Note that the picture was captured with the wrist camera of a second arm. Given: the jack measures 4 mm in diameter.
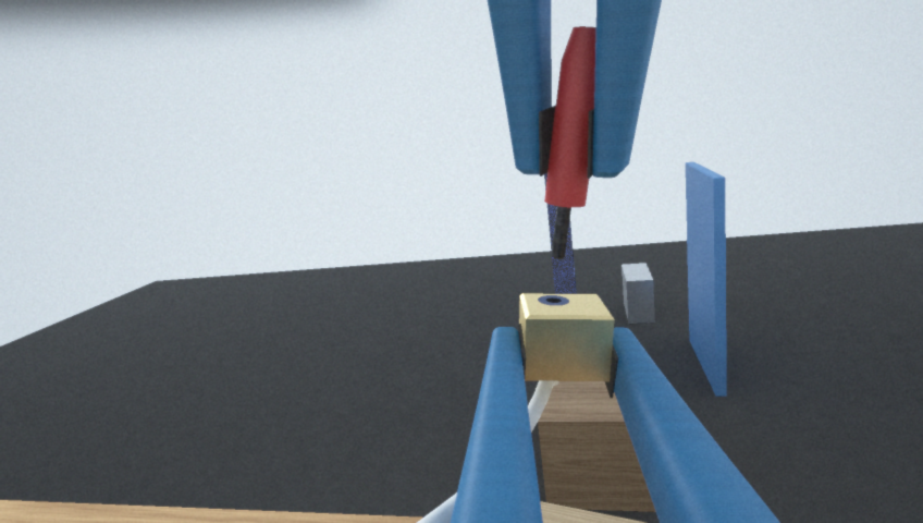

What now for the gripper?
Swing the held audio plug's rear end 4° left, pivoting on its tip. Move the held audio plug 0.5 mm left and 2.8 mm to the near side. Then slide it straight in.
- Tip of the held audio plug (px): [557, 257]
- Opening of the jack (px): [553, 300]
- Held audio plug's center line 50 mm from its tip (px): [585, 45]
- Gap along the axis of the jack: 10.5 mm
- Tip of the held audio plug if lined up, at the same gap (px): [555, 260]
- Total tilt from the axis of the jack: 5°
